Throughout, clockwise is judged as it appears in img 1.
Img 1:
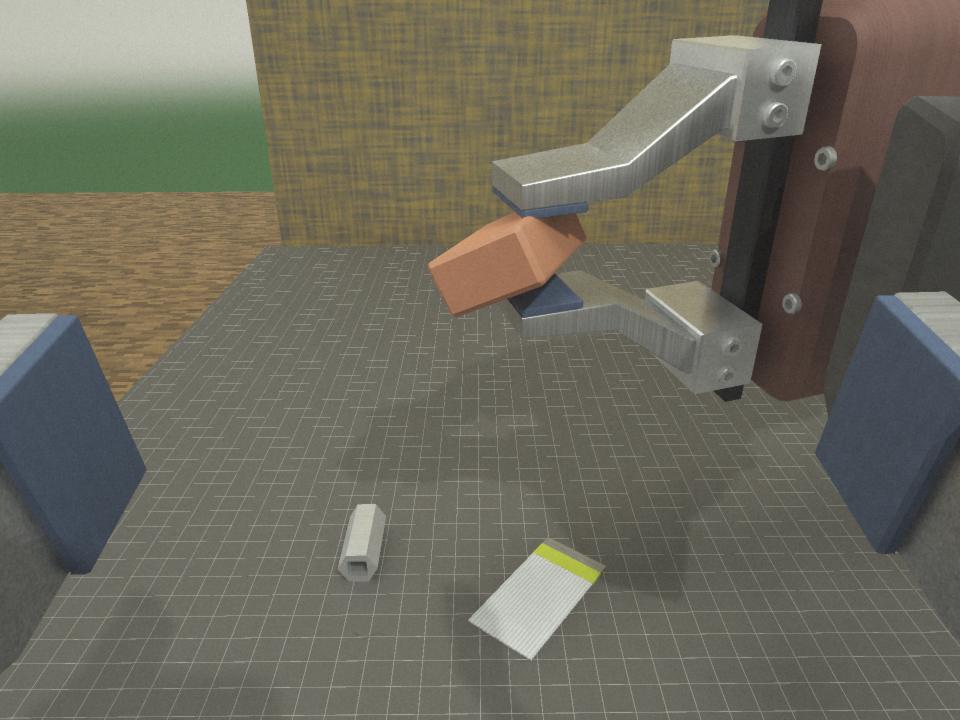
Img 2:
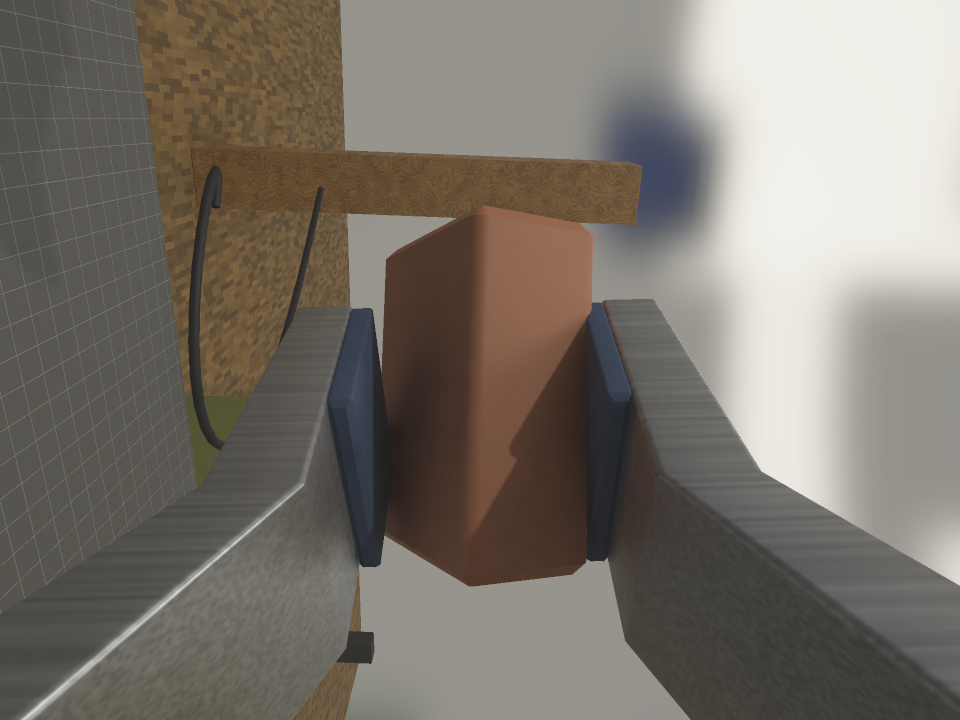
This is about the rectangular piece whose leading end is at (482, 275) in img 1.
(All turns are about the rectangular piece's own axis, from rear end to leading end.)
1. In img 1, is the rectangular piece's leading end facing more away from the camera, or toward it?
Toward
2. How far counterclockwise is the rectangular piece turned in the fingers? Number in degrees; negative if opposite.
28
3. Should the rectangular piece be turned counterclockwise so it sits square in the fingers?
No
